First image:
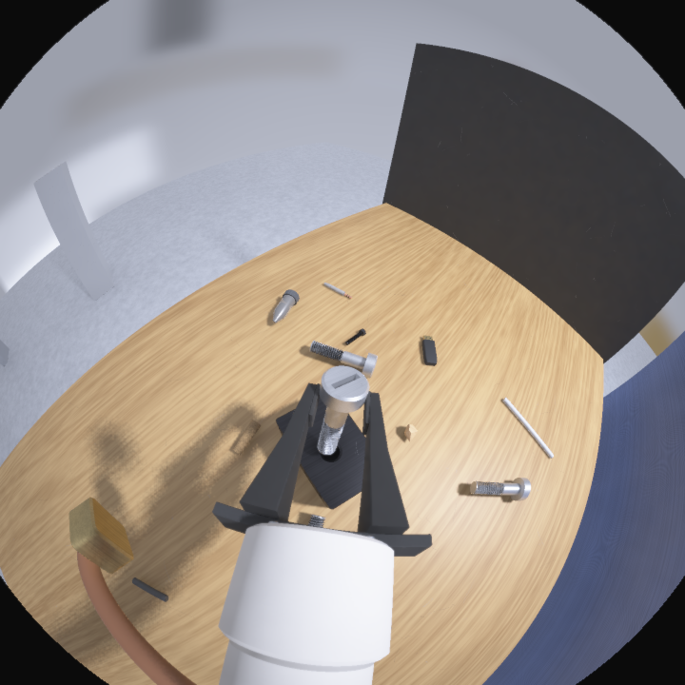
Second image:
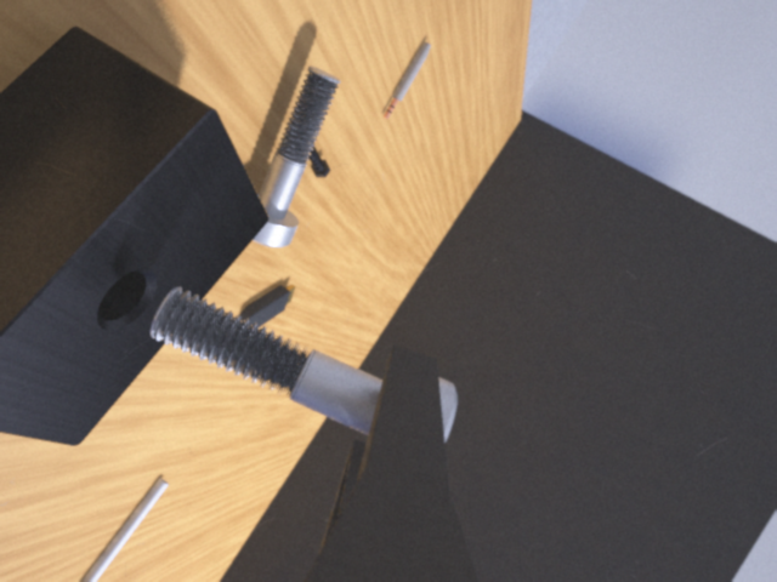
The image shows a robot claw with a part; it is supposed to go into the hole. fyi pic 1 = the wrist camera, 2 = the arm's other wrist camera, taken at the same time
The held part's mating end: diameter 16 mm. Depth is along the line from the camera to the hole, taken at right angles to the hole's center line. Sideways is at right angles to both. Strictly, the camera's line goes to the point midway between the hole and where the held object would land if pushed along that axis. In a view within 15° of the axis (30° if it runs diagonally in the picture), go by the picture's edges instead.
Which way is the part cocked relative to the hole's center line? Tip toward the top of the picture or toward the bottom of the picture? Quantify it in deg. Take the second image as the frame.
down, 12°
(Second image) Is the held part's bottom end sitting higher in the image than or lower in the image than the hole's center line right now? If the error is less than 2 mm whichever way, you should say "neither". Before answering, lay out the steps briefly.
Tip at (164, 311), hole at (128, 300)
Gap along the axis ≈ 13.1 mm
Pushed straight in, it lands at (130, 286)
Its miss has a component of 12.3 px toward the top of the picture
Scale that way ≈ 3.69 px/mm
Offset = 12.3 / 3.69 = 3.3 mm
Answer: higher
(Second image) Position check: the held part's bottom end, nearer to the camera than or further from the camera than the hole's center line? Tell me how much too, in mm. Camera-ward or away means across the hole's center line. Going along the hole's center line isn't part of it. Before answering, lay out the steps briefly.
Tip at (164, 311), hole at (128, 300)
Gap along the axis ≈ 13.1 mm
Pushed straight in, it lands at (130, 286)
Its miss has a component of 7.2 px nearer to the camera
Scale that way ≈ 2.03 px/mm
Offset = 7.2 / 2.03 = 3.5 mm
Answer: nearer, 3.5 mm
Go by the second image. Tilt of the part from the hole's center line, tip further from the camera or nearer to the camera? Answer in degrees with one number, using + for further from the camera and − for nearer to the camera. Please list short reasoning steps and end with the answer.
If it were straight, the part would be seen about 61° from end-on
It's seen about 76° from end-on
Its rear end leans 76 - 61 = 15° further from the camera, so its tip points nearer to the camera
Answer: -15
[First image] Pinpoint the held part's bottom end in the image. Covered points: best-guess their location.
(326, 447)
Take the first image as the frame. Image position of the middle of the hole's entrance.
(331, 451)
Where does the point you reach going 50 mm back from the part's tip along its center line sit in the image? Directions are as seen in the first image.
(336, 412)
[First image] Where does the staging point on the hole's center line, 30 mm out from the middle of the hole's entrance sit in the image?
(333, 444)
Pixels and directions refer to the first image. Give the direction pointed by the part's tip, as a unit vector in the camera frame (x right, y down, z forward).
[-0.19, 0.79, 0.58]
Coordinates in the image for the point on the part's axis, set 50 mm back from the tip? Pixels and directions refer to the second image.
(330, 387)
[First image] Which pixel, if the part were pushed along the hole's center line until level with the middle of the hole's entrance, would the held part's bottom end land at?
(325, 450)
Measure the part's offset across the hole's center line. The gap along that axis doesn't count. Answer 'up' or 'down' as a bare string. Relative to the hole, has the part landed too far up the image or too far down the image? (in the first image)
up
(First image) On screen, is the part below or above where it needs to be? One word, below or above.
above
